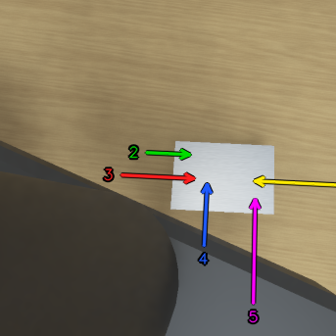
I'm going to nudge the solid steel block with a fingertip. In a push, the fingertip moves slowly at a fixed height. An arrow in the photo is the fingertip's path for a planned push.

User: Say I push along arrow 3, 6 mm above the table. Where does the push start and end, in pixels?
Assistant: From [122, 175] to [193, 178]

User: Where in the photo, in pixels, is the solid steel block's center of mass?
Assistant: [222, 178]

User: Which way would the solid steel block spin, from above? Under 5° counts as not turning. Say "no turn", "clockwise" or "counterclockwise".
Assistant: no turn
